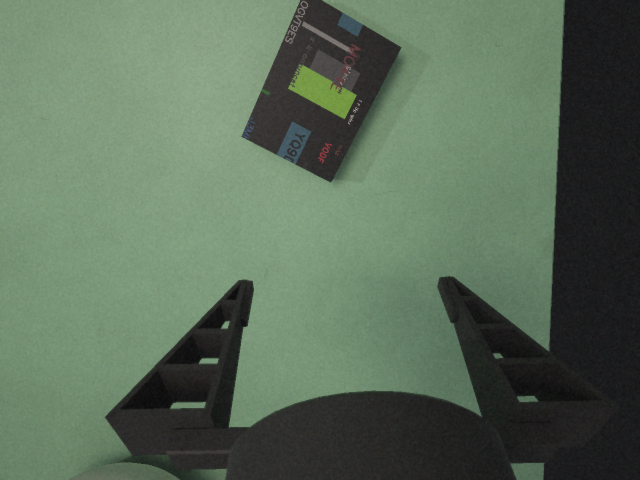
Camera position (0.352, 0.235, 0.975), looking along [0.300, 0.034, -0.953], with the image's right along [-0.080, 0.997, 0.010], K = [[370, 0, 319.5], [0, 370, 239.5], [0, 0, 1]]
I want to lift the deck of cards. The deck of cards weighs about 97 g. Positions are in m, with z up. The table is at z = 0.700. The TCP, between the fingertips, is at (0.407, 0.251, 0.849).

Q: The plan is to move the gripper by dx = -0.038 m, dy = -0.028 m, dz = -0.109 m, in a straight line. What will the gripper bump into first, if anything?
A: Nothing

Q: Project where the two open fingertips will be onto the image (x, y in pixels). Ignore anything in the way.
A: (237, 151) and (347, 150)

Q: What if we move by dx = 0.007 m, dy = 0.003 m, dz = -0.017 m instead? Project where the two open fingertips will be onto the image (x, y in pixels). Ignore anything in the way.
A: (267, 283) and (430, 281)

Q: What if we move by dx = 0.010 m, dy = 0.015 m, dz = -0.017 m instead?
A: (294, 292) and (456, 289)
